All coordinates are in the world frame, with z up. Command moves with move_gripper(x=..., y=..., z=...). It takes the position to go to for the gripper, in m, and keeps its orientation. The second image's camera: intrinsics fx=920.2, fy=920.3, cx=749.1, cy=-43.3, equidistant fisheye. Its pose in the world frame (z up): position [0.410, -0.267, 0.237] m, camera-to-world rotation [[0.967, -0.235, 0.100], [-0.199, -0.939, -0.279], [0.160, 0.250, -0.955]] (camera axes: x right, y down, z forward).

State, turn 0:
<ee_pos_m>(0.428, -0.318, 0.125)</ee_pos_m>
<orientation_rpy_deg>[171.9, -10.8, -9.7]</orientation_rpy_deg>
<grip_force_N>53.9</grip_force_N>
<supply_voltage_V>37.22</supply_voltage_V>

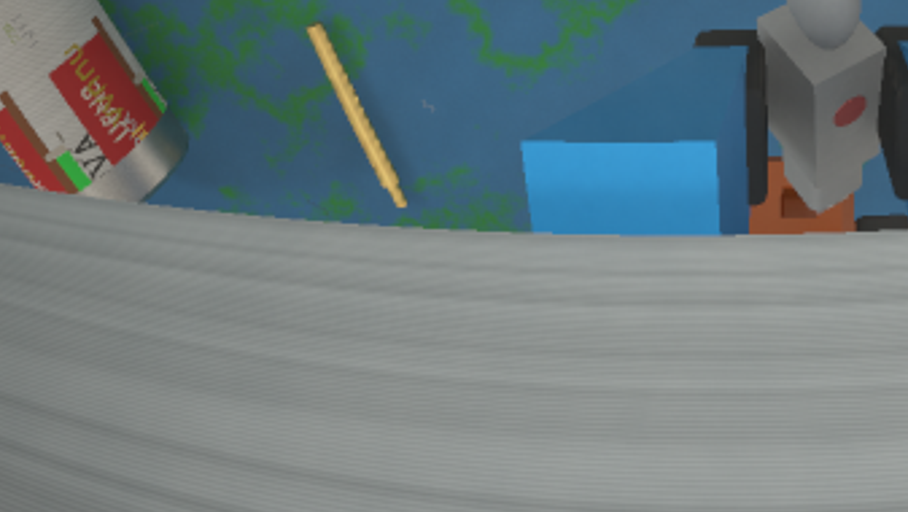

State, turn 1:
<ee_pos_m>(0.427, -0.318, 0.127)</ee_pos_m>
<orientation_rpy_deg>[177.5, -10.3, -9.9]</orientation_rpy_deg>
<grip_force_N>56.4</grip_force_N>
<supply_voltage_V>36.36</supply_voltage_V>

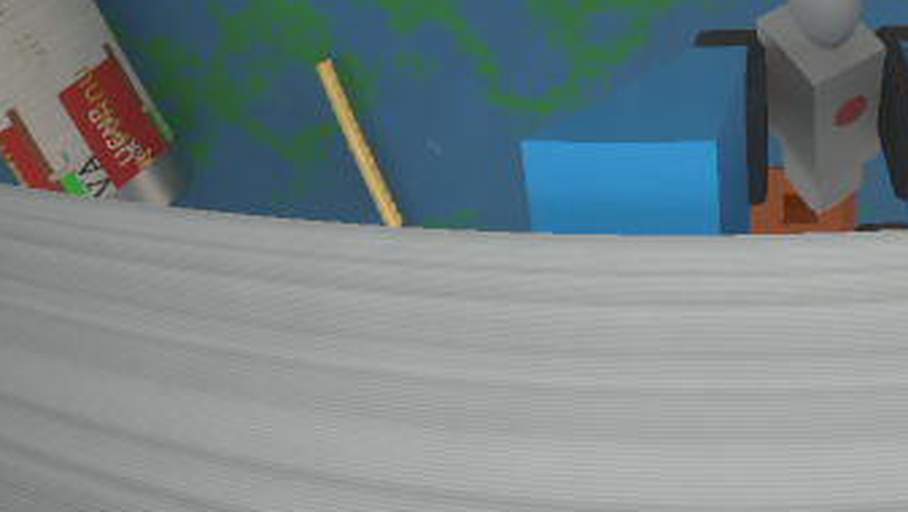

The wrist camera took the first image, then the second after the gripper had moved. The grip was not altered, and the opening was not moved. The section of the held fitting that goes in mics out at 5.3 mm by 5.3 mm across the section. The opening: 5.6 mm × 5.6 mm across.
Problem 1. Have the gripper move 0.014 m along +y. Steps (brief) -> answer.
Now at (0.427, -0.318, 0.127)
Move by (0.000, 0.014, 0.000)
x: 0.427 + 0.000 = 0.427
y: -0.318 + 0.014 = -0.304
z: 0.127 + 0.000 = 0.127
Final answer: move_gripper(x=0.427, y=-0.304, z=0.127)
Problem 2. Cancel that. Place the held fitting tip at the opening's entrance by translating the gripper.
move_gripper(x=0.424, y=-0.325, z=0.118)
